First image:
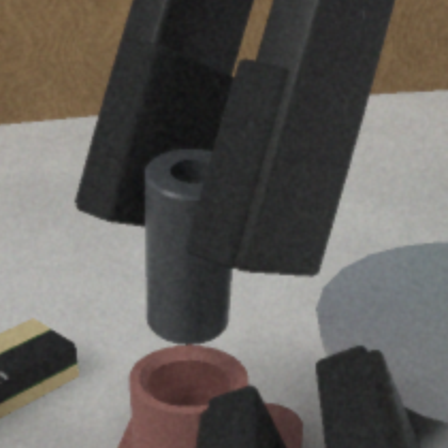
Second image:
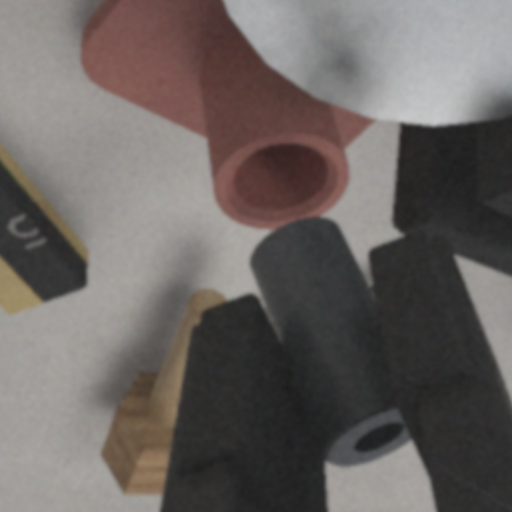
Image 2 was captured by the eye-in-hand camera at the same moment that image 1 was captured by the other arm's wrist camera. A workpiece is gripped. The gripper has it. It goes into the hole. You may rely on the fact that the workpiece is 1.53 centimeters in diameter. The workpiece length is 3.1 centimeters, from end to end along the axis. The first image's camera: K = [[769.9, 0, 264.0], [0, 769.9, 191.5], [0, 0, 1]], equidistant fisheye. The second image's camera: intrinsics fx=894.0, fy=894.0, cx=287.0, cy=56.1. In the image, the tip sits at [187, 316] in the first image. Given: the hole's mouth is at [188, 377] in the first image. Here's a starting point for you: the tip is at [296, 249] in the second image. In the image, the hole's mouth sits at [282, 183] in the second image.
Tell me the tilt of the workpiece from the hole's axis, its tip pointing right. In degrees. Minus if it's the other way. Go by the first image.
-2

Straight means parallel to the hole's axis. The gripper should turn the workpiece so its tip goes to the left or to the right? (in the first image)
So the tip goes to the right.

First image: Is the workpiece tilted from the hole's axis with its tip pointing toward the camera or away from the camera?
away

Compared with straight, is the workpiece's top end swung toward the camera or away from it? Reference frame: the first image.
The top end is swung toward the camera.

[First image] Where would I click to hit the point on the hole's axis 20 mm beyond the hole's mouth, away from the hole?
[187, 286]

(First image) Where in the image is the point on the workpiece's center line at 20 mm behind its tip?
[190, 227]

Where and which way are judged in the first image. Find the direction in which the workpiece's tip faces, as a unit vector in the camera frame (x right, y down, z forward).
[-0.08, 0.84, 0.54]

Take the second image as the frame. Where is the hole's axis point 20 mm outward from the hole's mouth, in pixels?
[302, 282]

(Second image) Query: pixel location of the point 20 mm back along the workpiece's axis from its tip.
[346, 363]

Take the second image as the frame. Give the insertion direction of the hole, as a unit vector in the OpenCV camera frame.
[-0.16, -0.63, 0.76]

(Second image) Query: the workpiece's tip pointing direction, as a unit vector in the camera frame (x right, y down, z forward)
[-0.34, -0.65, 0.68]

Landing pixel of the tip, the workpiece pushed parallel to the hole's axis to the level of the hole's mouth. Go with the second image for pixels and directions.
[282, 184]

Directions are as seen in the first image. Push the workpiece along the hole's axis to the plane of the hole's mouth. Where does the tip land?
[188, 377]
